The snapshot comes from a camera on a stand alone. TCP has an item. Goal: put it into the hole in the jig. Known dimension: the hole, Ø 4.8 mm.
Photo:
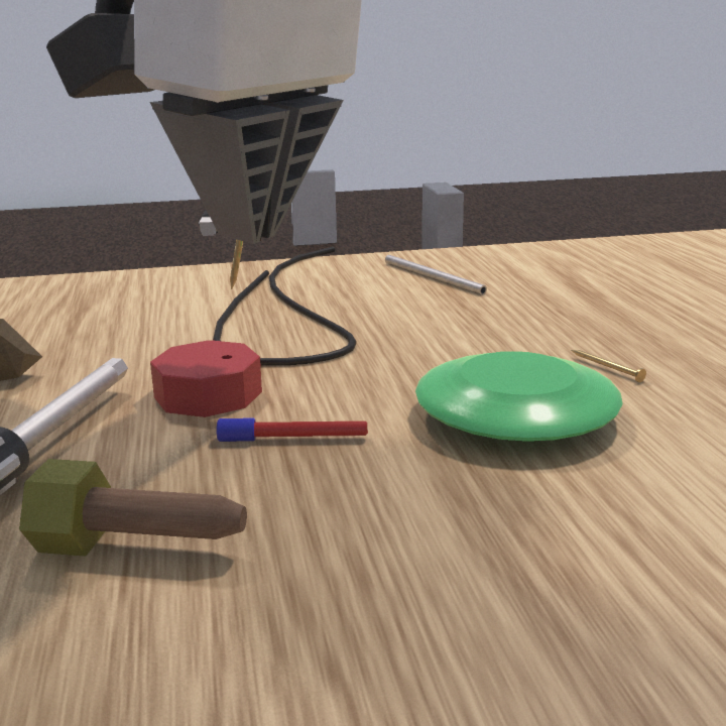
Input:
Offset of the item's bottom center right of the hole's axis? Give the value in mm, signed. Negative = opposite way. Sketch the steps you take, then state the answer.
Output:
Bottom at (231, 289), hole at (226, 357)
Gap along the axis ≈ 31.2 mm
Pushed straight in, it lands at (236, 357)
Its miss has a component of 9.7 px right
Scale that way ≈ 2.31 px/mm
Offset = 9.7 / 2.31 = 4.2 mm
Answer: +4.2

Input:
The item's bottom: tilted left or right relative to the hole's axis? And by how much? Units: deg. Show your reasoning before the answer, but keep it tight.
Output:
Bottom at (231, 289)
20 mm back along its center line: (239, 244)
If it were straight, that would be at (228, 243)
The difference has a component of 10.9 px right
At about 2.42 px/mm, that's 10.9 / 2.42 = 4.5 mm
Its rear end leans asin(4.5 / 20) = 13° that way, so its bottom points left
Answer: 13° left
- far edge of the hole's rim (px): (226, 355)
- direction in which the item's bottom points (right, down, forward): [-0.21, 0.92, 0.34]
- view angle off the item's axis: 73°
